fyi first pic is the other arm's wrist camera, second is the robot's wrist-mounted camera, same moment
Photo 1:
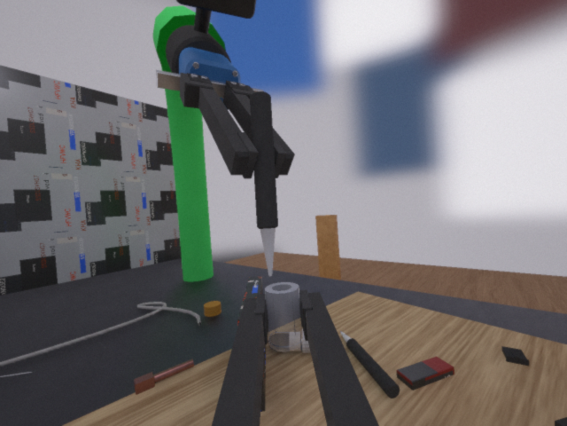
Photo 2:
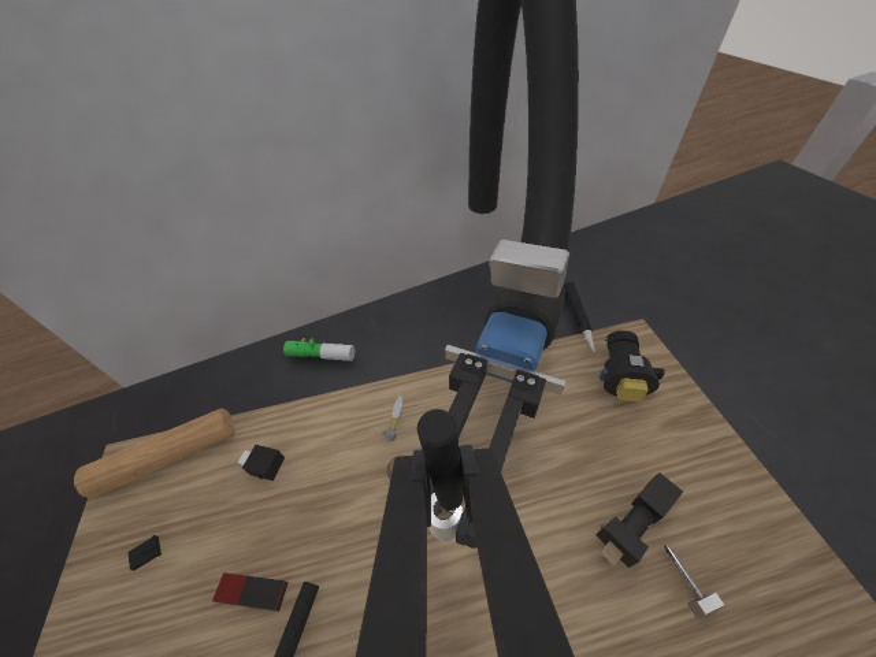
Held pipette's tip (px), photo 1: [270, 275]
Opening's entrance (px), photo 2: [443, 508]
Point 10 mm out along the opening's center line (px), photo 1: [280, 270]
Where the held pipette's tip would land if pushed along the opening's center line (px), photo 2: [453, 515]
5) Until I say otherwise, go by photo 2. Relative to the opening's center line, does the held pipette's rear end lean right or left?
Left
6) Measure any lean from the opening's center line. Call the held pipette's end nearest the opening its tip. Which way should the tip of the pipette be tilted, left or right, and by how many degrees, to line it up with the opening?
Left, 2 degrees
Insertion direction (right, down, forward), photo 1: [0.08, 1.00, 0.02]
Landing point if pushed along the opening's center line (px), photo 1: [271, 287]
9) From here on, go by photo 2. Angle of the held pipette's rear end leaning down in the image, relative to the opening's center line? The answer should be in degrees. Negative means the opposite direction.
1
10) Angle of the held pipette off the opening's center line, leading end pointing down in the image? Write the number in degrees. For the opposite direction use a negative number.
-1
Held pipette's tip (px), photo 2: [453, 511]
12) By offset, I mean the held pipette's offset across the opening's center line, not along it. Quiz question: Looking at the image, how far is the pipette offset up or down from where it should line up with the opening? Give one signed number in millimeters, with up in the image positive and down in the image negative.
-3.3 mm
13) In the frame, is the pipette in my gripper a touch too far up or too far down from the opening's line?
down
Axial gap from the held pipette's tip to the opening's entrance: 7.2 mm
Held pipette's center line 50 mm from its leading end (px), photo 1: [265, 191]
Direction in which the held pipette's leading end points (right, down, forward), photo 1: [0.06, 1.00, -0.02]
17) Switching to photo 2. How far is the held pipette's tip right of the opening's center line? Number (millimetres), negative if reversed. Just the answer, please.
5.3
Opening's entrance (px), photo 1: [281, 287]
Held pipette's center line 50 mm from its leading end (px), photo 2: [447, 482]
